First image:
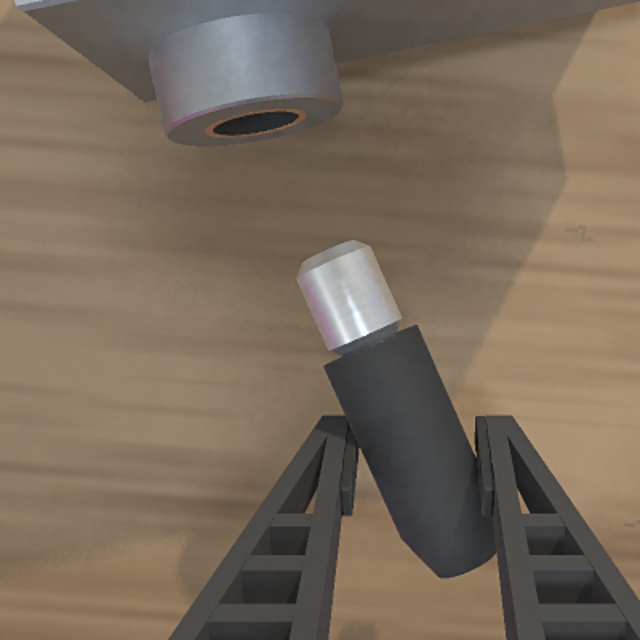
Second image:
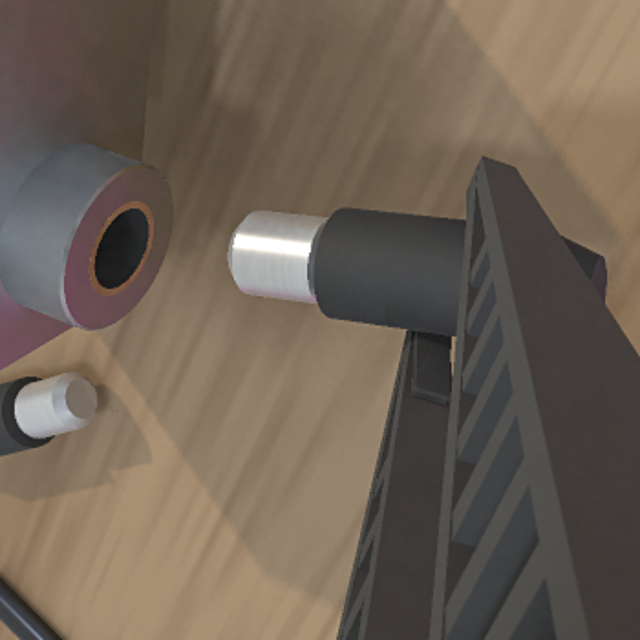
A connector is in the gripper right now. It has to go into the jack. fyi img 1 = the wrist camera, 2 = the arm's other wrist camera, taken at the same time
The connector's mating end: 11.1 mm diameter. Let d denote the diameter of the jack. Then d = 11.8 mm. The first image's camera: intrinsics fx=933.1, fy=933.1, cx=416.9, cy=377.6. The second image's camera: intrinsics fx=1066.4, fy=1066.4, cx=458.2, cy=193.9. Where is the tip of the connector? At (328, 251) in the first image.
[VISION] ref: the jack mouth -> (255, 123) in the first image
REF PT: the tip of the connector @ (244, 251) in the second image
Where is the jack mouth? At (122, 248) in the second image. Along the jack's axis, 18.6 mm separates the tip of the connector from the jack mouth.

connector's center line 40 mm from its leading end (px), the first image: (446, 515)
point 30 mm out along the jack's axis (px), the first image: (301, 342)
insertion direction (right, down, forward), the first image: [-0.19, -0.98, -0.08]
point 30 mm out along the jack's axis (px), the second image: (312, 320)
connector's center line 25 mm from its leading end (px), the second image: (420, 272)
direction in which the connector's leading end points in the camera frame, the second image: [-0.94, -0.09, 0.34]
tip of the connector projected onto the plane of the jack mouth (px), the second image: (126, 208)
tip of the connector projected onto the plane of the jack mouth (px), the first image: (300, 115)

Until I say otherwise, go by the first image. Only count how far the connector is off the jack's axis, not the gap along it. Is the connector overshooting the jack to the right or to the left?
right

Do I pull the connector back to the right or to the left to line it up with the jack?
left

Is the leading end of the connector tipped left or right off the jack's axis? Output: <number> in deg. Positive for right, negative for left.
-13

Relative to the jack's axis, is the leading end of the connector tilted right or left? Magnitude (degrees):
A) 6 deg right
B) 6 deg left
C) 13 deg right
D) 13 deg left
D

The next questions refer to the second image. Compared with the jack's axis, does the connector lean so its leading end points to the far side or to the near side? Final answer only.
far side

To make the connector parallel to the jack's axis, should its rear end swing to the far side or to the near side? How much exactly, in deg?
far side, 6 deg
